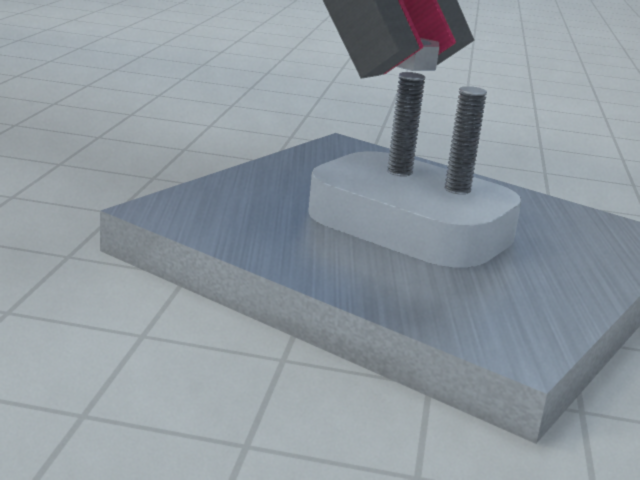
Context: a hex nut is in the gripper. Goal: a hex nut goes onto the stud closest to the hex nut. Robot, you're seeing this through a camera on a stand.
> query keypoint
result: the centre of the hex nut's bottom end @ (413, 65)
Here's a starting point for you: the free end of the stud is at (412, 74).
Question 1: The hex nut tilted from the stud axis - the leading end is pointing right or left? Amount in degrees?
left, 0.1°

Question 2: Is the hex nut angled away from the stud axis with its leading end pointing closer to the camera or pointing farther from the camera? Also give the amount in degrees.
farther, 0.1°

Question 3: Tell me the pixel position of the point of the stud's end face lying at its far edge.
(412, 72)

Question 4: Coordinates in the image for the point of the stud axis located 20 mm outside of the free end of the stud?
(421, 4)

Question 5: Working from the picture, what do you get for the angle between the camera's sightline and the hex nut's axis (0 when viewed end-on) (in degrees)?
77.9°

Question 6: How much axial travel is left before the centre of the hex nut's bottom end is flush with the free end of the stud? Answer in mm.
3 mm

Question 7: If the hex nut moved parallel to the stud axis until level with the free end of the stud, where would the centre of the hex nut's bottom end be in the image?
(411, 75)

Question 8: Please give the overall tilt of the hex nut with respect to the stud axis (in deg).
0.1°
